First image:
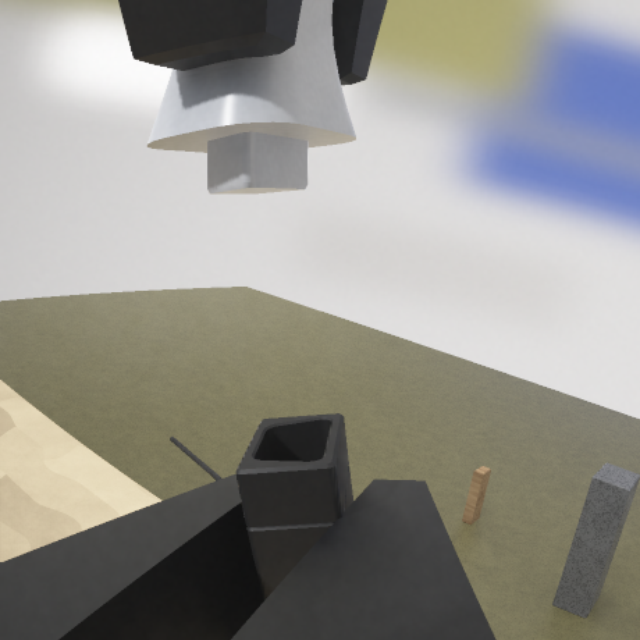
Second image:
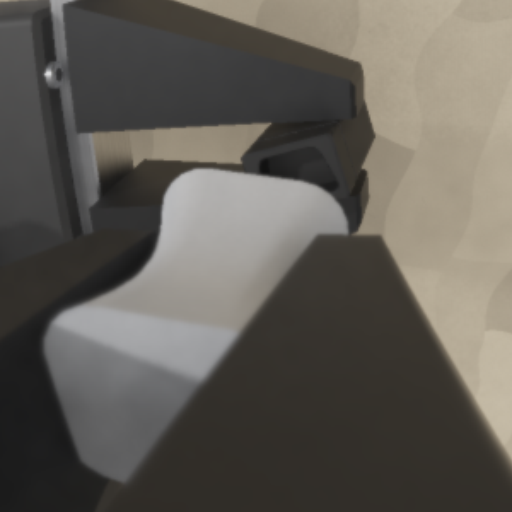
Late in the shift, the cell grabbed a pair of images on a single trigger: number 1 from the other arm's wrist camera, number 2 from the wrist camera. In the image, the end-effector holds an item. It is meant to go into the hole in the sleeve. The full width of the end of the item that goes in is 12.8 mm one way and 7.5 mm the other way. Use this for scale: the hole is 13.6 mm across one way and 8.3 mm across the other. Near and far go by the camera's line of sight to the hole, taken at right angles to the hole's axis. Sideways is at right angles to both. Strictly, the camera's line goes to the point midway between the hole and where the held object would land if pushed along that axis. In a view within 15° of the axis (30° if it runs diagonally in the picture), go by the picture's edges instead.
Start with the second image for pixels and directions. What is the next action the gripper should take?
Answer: Tilt the item's tail end 3° to the left, pivoting on its leading end. Roll it 22° anticlockwise, as seen from its tail end. Move the item 3 mm to the left and 3 mm toward the bottom of the picture. Then guide it straight in.
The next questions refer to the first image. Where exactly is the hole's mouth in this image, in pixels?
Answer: (293, 438)
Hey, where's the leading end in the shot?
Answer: (255, 191)
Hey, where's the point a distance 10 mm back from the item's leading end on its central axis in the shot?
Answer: (255, 105)
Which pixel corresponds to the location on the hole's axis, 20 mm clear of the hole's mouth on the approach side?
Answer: (276, 268)
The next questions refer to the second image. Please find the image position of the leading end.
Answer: (262, 229)
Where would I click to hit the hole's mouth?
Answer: (294, 176)
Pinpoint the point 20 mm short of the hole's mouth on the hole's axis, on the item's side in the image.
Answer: (262, 225)
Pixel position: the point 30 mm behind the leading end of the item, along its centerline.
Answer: (198, 355)
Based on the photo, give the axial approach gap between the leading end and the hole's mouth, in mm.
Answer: 29 mm
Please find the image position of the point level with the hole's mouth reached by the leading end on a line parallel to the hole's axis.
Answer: (308, 157)
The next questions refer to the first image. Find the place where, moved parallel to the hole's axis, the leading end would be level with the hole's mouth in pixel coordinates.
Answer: (276, 429)
